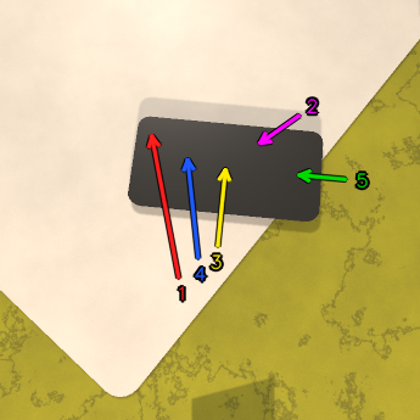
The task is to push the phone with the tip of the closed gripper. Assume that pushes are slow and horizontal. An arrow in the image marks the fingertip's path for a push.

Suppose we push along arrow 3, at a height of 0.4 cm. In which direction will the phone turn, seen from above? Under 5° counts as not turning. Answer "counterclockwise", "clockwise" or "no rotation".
no rotation

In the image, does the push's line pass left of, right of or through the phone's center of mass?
Through it

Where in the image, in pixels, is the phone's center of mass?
(226, 168)

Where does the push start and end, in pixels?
From (217, 245) to (225, 169)
